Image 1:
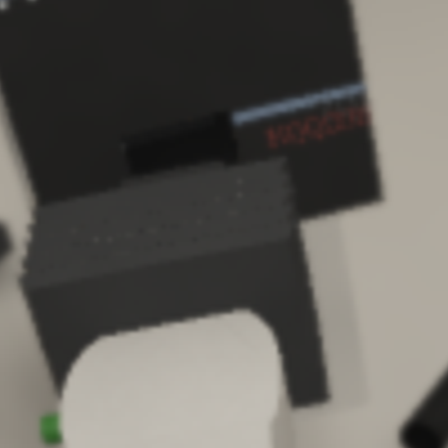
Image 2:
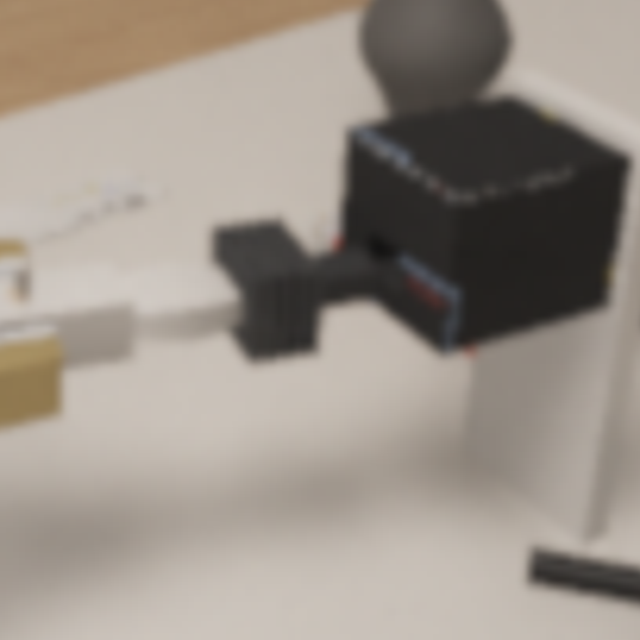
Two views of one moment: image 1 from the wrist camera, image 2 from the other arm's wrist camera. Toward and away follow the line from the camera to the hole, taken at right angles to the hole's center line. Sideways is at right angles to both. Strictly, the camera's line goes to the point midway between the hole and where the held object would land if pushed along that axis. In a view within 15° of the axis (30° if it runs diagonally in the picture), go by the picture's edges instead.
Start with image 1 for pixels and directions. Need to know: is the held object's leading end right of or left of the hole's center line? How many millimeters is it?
1.7 mm left
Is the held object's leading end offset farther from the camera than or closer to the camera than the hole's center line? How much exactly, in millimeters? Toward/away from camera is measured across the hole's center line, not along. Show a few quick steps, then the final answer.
Image 1: leading end at (179, 196), hole at (183, 157)
Image 2: leading end at (370, 273), hole at (383, 259)
Let g be the gap along the axis, d the offset away from image 1's camera, and s the offset to the right in image 1
s ≈ -1.7 mm
In image 1 it looks 2.8 mm out along the axis: 0.42 g + 0.91 d + 0.02 s = 2.8
In image 2 it looks 2.4 mm out along the axis: 0.85 g + 0.22 d - 0.49 s = 2.4
Solving: g = 1.2 mm, d = 2.6 mm
So: 2.6 mm farther
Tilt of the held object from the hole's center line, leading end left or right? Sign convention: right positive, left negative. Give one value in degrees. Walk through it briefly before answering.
Leading end at (179, 196)
30 mm back along its center line: (179, 406)
If it were straight, that would be at (260, 387)
The difference has a component of 82.4 px left
At about 15.67 px/mm, that's 82.4 / 15.67 = 5.3 mm
Its back end leans asin(5.3 / 30) = 10° that way, so its leading end points right
So: 10
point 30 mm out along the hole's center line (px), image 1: (267, 336)
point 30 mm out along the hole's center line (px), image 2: (211, 302)
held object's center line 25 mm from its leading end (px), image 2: (216, 296)
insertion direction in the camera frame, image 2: [0.87, -0.20, 0.45]
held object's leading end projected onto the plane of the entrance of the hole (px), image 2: (377, 271)
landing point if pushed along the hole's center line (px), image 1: (176, 189)
